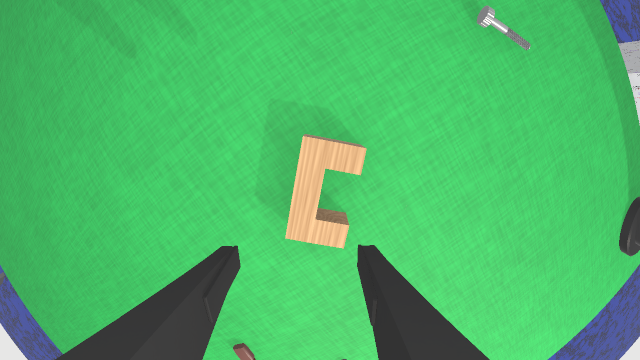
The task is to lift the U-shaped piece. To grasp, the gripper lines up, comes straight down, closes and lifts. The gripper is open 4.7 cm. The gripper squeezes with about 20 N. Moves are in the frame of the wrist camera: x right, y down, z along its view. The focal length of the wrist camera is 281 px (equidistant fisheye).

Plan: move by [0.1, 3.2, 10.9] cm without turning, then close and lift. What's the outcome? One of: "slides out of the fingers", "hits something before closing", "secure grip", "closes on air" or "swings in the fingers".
closes on air
